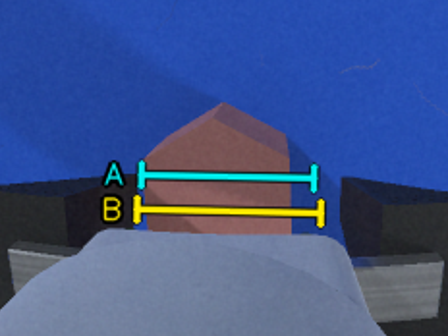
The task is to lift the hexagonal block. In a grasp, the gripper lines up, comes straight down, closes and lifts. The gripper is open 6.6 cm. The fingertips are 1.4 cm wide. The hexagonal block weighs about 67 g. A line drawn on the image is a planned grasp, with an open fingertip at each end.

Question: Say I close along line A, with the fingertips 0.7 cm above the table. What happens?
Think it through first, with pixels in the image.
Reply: Open fingertips: [141, 175] and [314, 178]
Way in: clear.
The fingers overlap it by 3.3 cm from their tips.
Width at the pads: 4.6 cm
Once gripped, the pads press on it head-on.
Weight: about 67 g
Center of mass: [222, 183], 0.1 cm horizontally from the middle of where it's gripped
The pads can hold that.
Answer: It's held firmly, and lifts cleanly.
